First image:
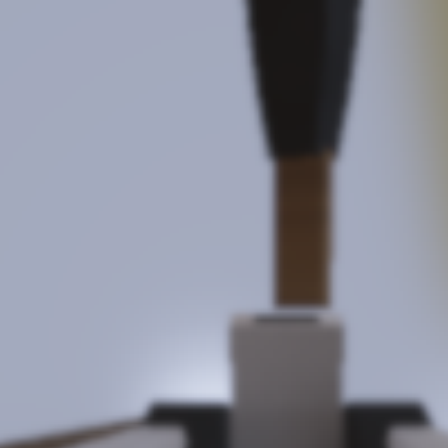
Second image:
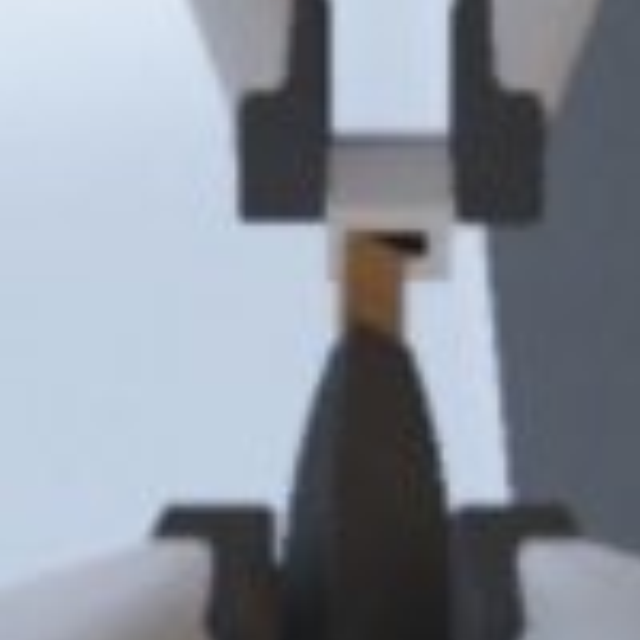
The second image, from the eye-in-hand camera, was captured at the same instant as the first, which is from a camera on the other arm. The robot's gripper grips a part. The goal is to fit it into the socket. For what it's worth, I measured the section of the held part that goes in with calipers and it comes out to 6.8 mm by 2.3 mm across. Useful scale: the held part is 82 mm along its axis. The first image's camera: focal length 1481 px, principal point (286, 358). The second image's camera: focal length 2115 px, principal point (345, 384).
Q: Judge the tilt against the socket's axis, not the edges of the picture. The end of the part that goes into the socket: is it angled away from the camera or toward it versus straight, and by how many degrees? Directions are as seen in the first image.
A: Toward the camera, 12.3°
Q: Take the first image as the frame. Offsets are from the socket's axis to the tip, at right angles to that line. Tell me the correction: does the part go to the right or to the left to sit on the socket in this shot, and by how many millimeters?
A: To the left, 2 millimeters
